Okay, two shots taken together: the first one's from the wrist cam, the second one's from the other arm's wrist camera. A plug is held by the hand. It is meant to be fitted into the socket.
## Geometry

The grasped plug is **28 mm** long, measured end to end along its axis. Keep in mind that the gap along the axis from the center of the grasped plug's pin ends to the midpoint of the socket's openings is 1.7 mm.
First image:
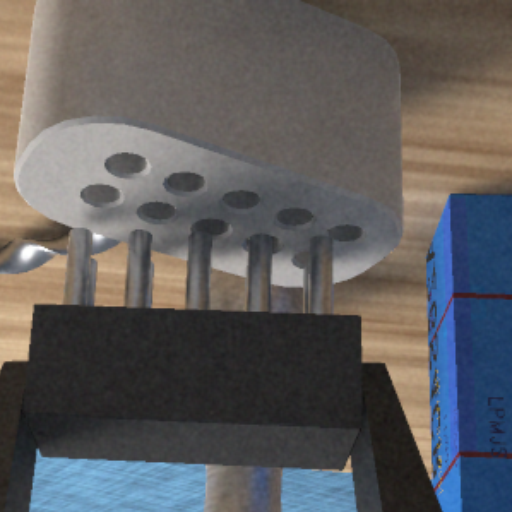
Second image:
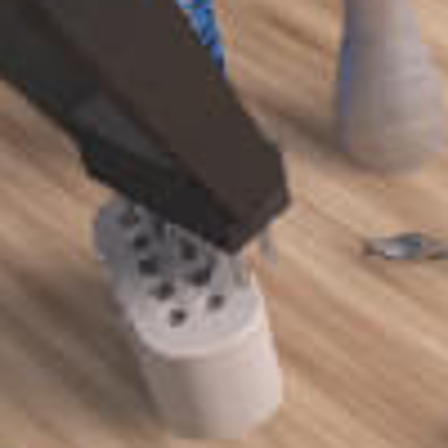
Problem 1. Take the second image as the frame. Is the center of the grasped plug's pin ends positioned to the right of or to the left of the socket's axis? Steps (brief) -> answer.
Leading end at (200, 238), socket at (168, 257)
Gap along the axis ≈ 1.7 mm
Pushed straight in, it lands at (202, 244)
Its miss has a component of 36.6 px right
Scale that way ≈ 4.88 px/mm
Offset = 36.6 / 4.88 = 7.5 mm
Answer: right
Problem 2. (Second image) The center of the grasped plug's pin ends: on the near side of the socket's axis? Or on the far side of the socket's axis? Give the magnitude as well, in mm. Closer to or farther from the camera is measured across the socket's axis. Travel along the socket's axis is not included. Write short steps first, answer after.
The second image: leading end at (200, 238), socket at (168, 257)
The first image: leading end at (200, 252), socket at (226, 216)
Let g be the gap along the axis, d the offset away from the second image's camera, and s the offset to the right in the second image
s ≈ 7.5 mm
In the second image it looks 1.9 mm out along the axis: 0.73 g + 0.68 d - 0.01 s = 1.9
In the first image it looks -3.3 mm across the axis (right is positive): 0.82 d - 0.57 s = -3.3
Solving: g = 1.6 mm, d = 1.2 mm
Answer: 1.2 mm to the far side
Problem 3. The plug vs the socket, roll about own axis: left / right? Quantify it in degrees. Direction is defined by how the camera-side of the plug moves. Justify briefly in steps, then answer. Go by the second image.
Across its leading end, its midline runs from (182, 254) to (219, 222)
Matched to the socket, that would run from (175, 247) to (225, 229)
So it's rolled about 28° right
Answer: 28° right
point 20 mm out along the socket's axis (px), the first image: (219, 356)
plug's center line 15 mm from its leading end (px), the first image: (195, 352)
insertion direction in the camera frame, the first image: [0.06, -0.94, 0.35]
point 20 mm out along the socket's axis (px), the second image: (146, 183)
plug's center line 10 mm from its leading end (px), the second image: (190, 201)
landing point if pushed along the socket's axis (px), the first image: (200, 241)
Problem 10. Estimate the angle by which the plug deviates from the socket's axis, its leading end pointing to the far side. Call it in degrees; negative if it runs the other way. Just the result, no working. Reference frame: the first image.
0
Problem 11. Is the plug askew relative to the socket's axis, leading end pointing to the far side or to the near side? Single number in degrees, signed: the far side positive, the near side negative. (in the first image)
0
